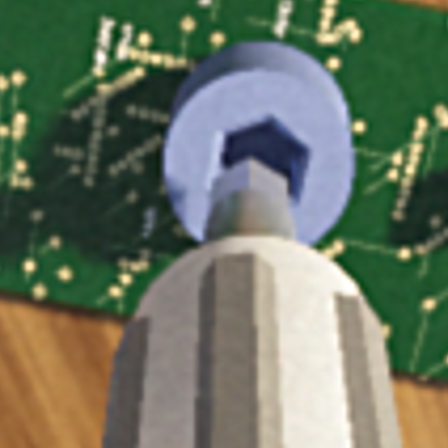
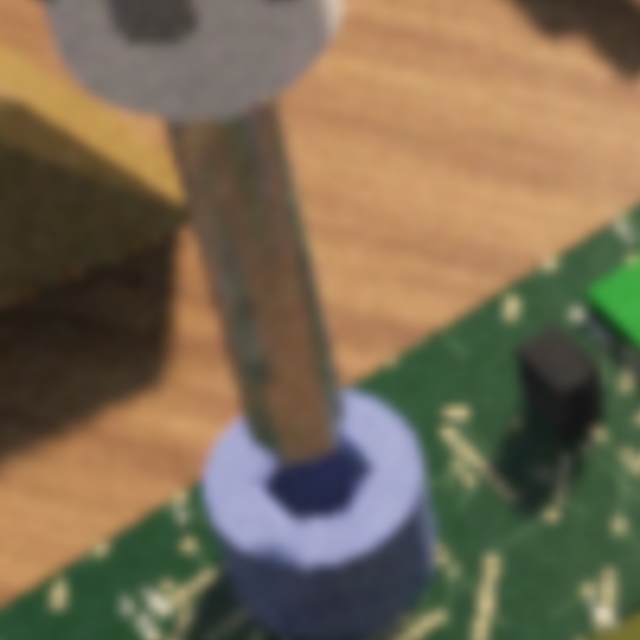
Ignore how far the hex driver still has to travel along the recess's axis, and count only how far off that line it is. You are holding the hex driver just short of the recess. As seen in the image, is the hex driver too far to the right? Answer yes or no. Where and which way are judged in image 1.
No
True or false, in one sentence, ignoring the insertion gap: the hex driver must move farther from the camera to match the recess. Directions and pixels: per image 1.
False, it must not move farther from the camera.
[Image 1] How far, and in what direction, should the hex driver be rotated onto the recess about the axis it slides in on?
11 degrees clockwise
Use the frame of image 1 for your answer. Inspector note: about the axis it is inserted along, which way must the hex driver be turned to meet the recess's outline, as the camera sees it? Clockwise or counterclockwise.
clockwise
